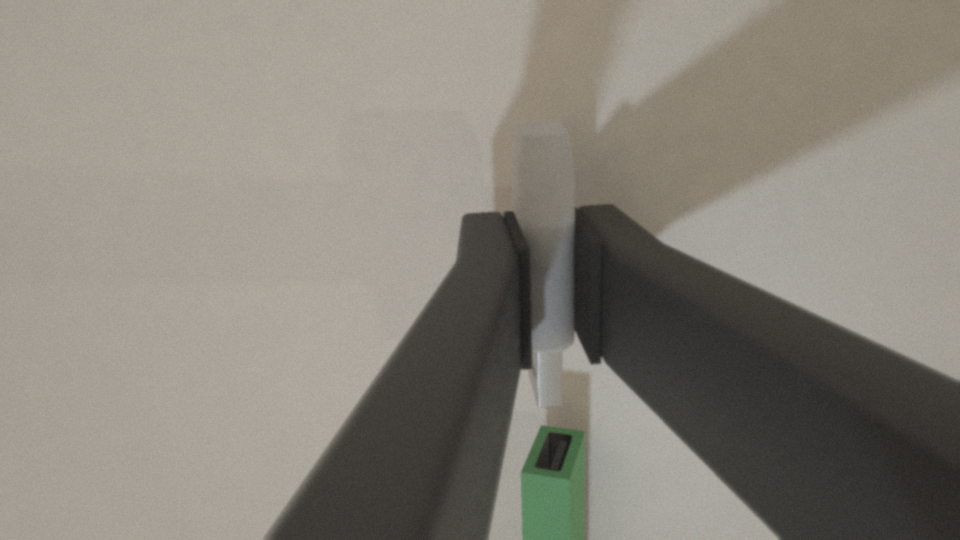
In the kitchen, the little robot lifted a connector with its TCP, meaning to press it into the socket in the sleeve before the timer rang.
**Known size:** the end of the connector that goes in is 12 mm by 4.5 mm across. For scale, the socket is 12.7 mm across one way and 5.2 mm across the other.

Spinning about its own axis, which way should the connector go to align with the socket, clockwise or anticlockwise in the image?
It should go clockwise.

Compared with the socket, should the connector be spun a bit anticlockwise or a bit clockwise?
clockwise

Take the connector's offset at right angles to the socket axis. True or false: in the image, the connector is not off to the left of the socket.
False

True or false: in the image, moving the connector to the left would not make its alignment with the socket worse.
False

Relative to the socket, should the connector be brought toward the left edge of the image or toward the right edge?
It should be brought toward the right edge.

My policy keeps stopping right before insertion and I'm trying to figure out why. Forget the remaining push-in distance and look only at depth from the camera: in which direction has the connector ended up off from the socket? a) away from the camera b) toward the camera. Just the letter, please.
b

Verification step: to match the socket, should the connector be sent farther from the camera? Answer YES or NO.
YES

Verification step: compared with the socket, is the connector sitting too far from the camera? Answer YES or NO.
NO
